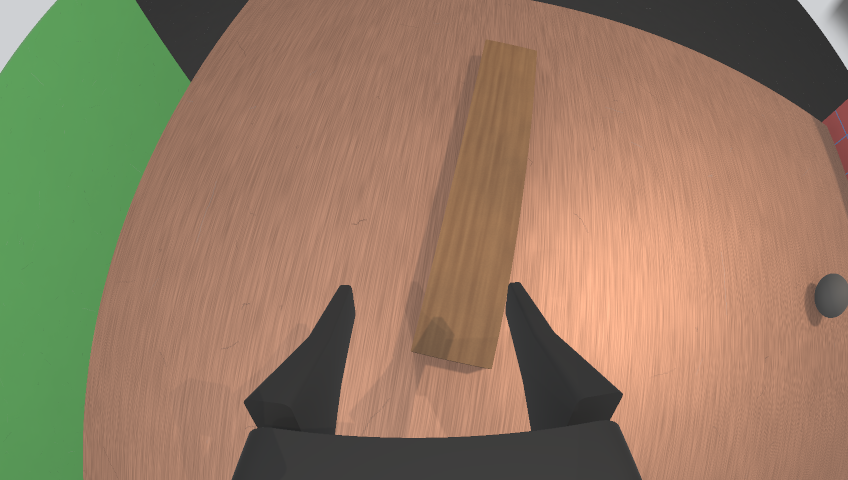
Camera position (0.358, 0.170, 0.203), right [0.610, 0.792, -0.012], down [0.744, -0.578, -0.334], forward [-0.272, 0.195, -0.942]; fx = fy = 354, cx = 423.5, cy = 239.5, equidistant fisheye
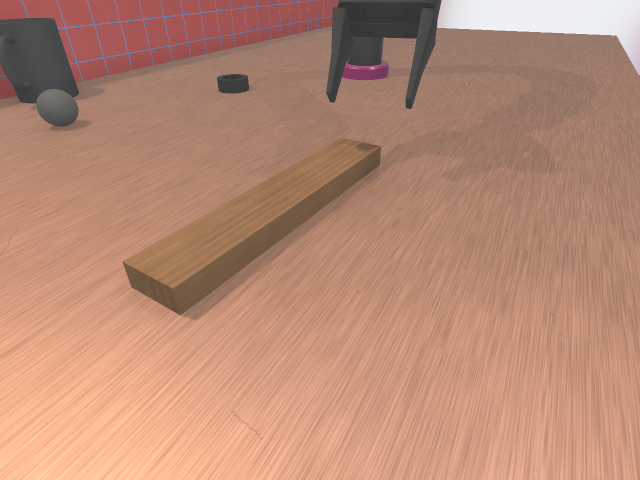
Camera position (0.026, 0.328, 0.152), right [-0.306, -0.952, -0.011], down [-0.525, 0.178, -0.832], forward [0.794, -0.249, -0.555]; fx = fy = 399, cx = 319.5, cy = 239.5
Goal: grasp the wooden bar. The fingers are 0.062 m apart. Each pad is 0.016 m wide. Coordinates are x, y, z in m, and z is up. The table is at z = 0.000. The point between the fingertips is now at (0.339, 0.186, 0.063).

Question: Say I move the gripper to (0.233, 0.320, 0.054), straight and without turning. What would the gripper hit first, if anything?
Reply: Nothing

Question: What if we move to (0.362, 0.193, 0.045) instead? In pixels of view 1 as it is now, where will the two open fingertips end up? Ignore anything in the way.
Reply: (405, 338) and (542, 333)

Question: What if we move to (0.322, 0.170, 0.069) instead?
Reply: (296, 287) and (450, 286)

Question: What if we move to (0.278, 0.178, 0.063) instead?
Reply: (271, 204) and (401, 199)

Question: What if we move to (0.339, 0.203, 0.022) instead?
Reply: (396, 294) and (513, 291)

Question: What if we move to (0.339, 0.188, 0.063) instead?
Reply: (357, 297) and (510, 294)

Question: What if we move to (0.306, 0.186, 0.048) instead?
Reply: (322, 250) and (453, 248)

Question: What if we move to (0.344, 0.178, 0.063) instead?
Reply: (345, 323) and (500, 321)

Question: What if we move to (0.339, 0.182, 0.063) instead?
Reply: (345, 306) and (499, 303)
